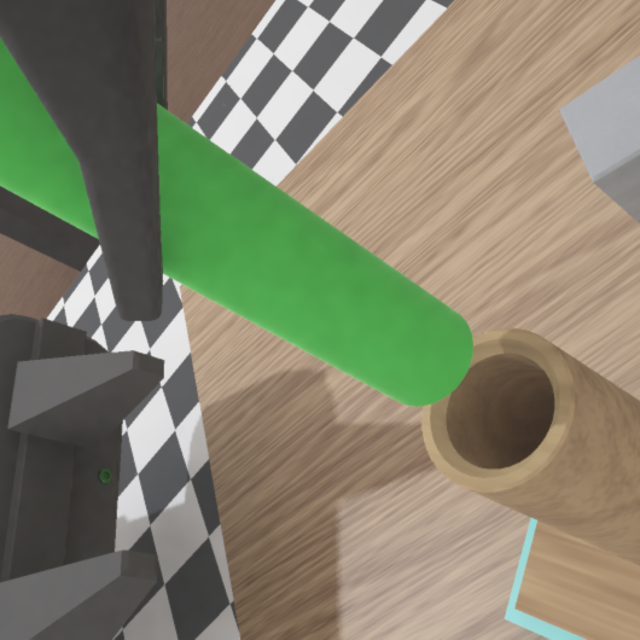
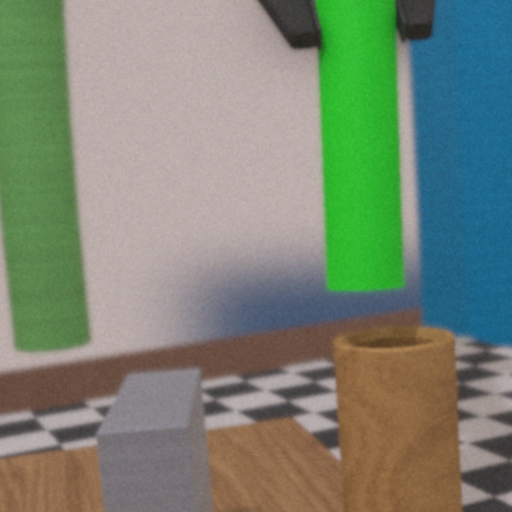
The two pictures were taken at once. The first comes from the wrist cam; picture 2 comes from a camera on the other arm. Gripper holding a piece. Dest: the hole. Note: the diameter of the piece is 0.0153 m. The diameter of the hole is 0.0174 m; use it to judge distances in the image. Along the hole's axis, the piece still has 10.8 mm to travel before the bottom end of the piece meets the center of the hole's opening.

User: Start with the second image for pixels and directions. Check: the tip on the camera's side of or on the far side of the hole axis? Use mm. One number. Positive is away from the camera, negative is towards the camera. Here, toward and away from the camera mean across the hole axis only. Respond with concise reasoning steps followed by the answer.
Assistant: The second image: tip at (365, 287), hole at (393, 337)
The first image: tip at (424, 355), hole at (490, 406)
Let g be the gap along the axis, d the offset away from the second image's camera, and s the offset to the right in the second image
s ≈ -4.9 mm
In the second image it looks 10.1 mm out along the axis: 0.98 g + 0.19 d = 10.1
In the first image it looks 10.9 mm out along the axis: 0.62 g - 0.59 d - 0.52 s = 10.9
Solving: g = 10.8 mm, d = -2.8 mm
Answer: -2.8

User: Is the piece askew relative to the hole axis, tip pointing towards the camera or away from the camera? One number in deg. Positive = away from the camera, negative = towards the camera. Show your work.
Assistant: Tip at (365, 287)
50 mm back along its center line: (356, 27)
If it were straight, that would be at (350, 25)
The difference has a component of 2.1 px away from the camera
At about 0.64 px/mm, that's 2.1 / 0.64 = 3.3 mm
Its tail end leans asin(3.3 / 50) = 4° that way, so its tip points towards the camera
Answer: -4

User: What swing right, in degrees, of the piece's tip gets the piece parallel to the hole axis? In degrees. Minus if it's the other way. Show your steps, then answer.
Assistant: Tip at (365, 287)
50 mm back along its center line: (356, 27)
If it were straight, that would be at (350, 25)
The difference has a component of 5.7 px right
At about 5.27 px/mm, that's 5.7 / 5.27 = 1.1 mm
Its tail end leans asin(1.1 / 50) = 1° that way, so its tip points left
Answer: 1
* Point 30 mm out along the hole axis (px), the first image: (349, 329)
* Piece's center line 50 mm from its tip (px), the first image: (158, 191)
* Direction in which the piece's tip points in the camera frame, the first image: [0.73, 0.41, 0.54]
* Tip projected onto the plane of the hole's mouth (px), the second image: (369, 341)
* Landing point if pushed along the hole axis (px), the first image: (470, 380)

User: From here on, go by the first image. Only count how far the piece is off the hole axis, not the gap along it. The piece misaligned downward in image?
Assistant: No

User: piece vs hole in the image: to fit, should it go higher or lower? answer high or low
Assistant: low
